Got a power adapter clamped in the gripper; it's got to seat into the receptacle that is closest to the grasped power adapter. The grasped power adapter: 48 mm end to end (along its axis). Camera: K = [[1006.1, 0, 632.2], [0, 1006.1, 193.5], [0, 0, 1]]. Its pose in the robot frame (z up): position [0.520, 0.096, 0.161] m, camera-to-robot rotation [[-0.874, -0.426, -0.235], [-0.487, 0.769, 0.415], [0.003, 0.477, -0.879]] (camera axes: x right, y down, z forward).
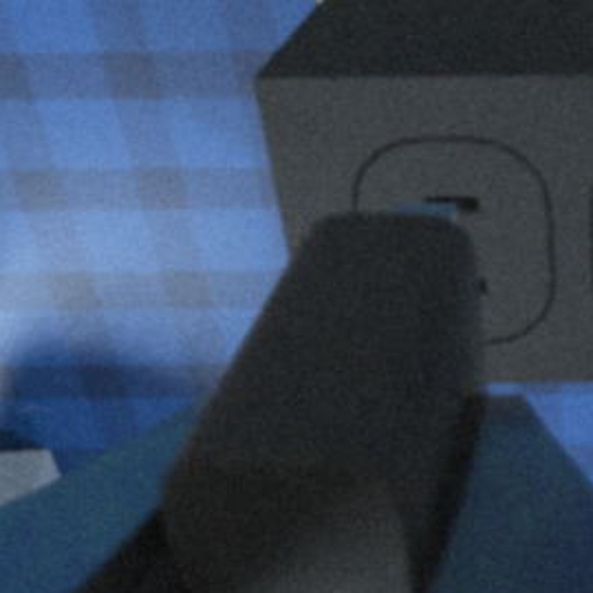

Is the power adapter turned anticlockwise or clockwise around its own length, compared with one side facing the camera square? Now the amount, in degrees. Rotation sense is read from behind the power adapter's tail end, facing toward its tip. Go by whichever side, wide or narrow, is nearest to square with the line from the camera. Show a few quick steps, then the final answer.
Across its tip, its midline runs from [404, 257] to [461, 258]
Square to the camera, that would run from [405, 249] to [460, 266]
So it's rolled about 21° anticlockwise
So: 21° anticlockwise
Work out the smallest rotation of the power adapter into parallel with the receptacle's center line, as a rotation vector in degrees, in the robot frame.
[0, -1, 0]
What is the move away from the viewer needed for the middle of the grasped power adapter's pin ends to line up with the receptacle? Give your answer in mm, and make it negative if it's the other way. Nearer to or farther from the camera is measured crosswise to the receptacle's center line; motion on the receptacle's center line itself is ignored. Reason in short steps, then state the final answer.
Tip at [432, 258], receptacle at [455, 246]
Gap along the axis ≈ 19.7 mm
Pushed straight in, it lands at [459, 175]
Its miss has a component of 69.3 px toward the viewer
Scale that way ≈ 6.61 px/mm
Offset = 69.3 / 6.61 = 10.5 mm
So: +10.5
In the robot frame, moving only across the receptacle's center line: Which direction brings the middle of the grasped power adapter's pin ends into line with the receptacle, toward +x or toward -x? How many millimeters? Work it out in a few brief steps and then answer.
Move to the right ≈ 2.2 mm, along [-0.98, -0.17, 0.00]
Move away from the viewer ≈ 10.5 mm, along [-0.17, 0.98, 0.00]
x: 2.2 × -0.98 + 10.5 × -0.17 = -3.9 mm
So: 3.9 mm -x
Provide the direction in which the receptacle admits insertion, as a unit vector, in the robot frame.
[0.00, 0.00, -1.00]
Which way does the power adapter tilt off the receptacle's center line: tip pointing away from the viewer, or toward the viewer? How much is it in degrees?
0°
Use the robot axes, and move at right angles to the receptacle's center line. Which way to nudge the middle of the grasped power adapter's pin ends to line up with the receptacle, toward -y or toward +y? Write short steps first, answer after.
Move to the right ≈ 2.2 mm, along [-0.98, -0.17, 0.00]
Move away from the viewer ≈ 10.5 mm, along [-0.17, 0.98, 0.00]
y: 2.2 × -0.17 + 10.5 × 0.98 = 9.9 mm
So: +y
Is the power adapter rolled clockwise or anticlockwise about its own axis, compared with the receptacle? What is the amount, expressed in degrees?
1° clockwise
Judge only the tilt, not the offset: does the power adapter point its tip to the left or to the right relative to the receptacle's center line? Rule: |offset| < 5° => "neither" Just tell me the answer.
neither
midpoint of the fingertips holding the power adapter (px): [368, 410]
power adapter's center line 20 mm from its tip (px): [394, 371]
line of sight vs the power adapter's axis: 33°
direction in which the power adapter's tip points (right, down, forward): [0.00, -0.47, 0.88]
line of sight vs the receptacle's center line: 33°
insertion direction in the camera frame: [0.00, -0.48, 0.88]
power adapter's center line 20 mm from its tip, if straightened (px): [395, 372]
